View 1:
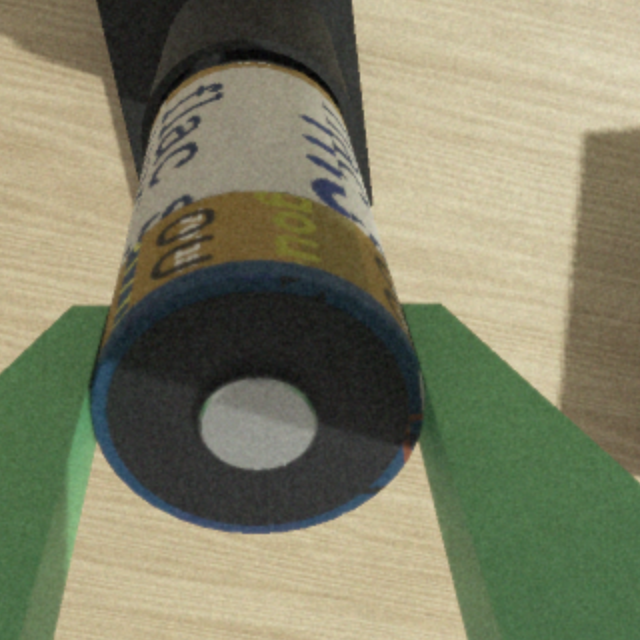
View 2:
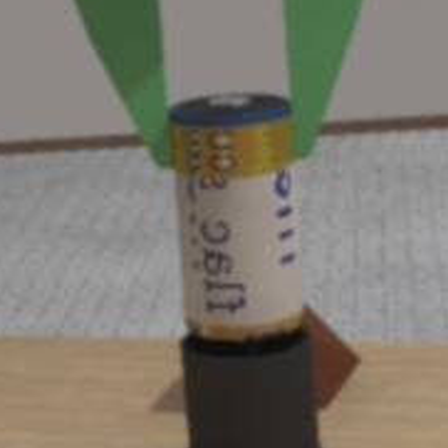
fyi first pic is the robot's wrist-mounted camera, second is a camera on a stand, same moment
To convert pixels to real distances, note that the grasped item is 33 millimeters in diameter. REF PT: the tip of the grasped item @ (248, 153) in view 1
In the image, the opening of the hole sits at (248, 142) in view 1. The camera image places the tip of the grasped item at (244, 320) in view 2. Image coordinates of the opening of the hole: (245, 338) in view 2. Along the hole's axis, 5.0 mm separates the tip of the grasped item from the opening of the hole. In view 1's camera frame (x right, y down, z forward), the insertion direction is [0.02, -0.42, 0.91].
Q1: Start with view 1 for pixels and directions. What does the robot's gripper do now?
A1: It's lined up and straight, so push it straight in.

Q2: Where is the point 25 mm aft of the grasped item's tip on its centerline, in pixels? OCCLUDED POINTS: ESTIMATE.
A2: (251, 230)

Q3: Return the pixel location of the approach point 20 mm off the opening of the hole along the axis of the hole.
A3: (248, 197)

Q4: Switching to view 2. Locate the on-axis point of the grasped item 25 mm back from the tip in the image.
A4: (238, 233)

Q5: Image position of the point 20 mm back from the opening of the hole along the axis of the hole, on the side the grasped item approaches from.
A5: (239, 268)

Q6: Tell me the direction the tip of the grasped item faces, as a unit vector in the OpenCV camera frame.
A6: [0.08, 0.98, 0.19]

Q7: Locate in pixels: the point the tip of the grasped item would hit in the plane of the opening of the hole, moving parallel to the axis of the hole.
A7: (245, 338)

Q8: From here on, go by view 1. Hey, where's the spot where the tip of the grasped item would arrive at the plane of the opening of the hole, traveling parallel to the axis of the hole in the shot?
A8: (248, 141)
